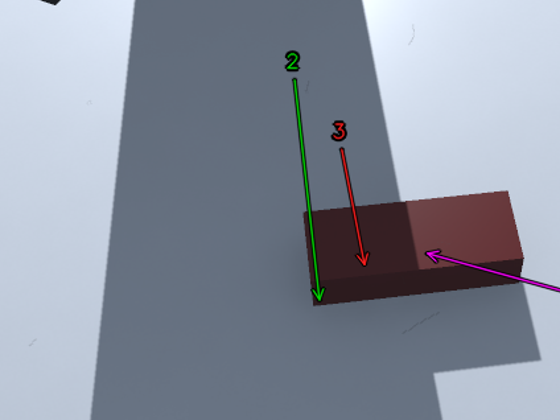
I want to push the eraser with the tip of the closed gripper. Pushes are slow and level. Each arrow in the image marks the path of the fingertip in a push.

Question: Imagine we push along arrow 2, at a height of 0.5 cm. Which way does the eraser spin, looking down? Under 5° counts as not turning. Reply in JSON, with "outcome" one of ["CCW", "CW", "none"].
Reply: {"outcome": "CCW"}
